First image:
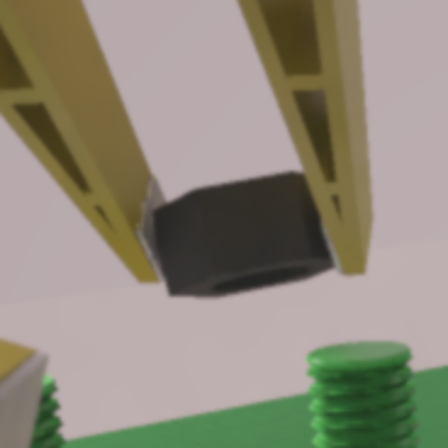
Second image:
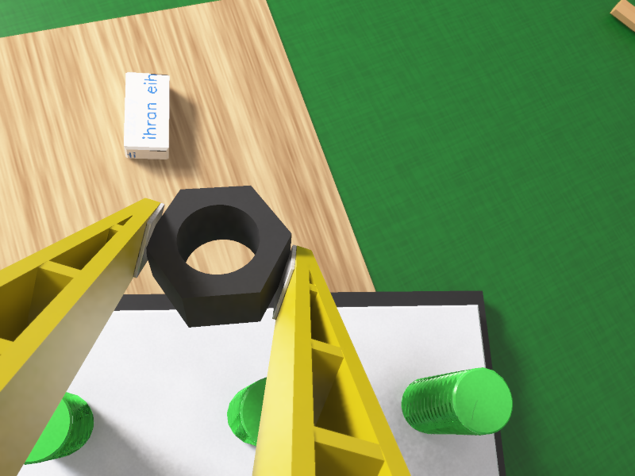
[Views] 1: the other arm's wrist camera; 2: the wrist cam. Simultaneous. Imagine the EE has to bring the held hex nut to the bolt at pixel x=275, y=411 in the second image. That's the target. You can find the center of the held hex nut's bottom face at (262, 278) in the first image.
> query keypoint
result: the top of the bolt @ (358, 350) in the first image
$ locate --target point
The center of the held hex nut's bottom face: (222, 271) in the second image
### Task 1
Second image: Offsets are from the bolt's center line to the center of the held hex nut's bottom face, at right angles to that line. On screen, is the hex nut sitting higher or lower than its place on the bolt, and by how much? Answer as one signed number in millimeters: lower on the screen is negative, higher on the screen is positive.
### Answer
+36.7 mm
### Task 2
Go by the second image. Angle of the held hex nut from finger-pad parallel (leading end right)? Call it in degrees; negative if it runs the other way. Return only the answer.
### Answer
11.0
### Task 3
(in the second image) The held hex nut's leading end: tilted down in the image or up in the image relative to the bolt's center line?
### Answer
down
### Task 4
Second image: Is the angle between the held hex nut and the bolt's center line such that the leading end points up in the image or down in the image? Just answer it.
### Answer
down
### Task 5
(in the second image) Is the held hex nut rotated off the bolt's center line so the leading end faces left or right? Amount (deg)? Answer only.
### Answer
7.4° right
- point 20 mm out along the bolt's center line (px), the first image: (347, 241)
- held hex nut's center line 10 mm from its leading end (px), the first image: (250, 229)
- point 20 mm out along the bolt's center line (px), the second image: (287, 409)
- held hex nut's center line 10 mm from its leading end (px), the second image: (220, 252)
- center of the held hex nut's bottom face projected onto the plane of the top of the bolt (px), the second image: (219, 278)
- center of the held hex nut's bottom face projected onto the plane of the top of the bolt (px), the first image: (267, 323)
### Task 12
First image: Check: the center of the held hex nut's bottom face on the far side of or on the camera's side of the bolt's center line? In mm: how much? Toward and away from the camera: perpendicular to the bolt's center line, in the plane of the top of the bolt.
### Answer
36.9 mm to the far side
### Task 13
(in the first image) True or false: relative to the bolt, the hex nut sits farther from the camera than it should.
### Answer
True
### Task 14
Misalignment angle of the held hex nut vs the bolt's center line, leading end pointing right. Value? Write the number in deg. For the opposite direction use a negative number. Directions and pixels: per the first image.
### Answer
7.2
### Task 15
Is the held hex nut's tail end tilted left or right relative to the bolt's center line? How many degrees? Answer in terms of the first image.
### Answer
7.2° left
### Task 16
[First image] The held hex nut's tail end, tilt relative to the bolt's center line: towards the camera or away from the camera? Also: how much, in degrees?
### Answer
16.0° away
